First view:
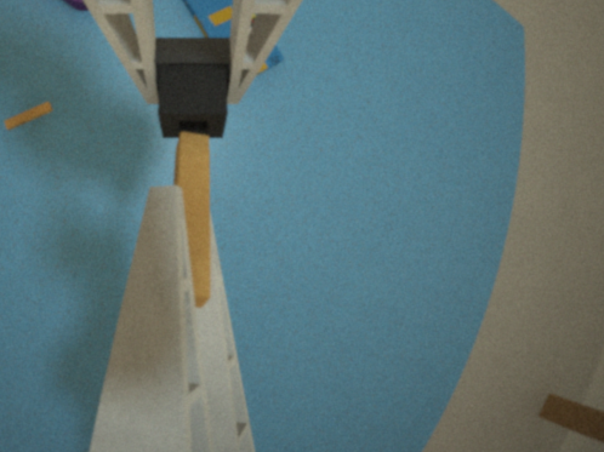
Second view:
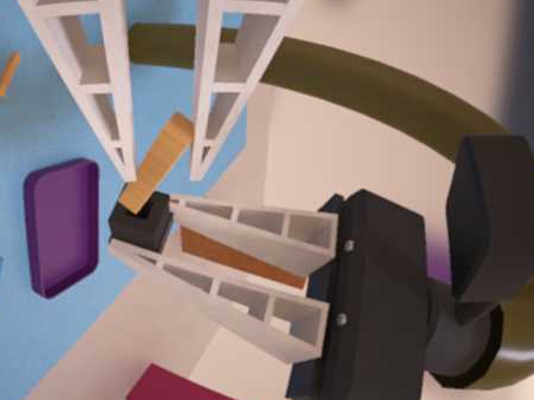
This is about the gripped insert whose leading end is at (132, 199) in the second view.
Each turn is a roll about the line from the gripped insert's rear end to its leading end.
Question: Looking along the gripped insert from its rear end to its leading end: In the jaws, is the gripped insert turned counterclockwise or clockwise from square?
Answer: Clockwise
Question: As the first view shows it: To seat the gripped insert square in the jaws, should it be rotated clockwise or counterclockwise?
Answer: Counterclockwise
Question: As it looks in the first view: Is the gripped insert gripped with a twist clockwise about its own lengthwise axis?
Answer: Yes
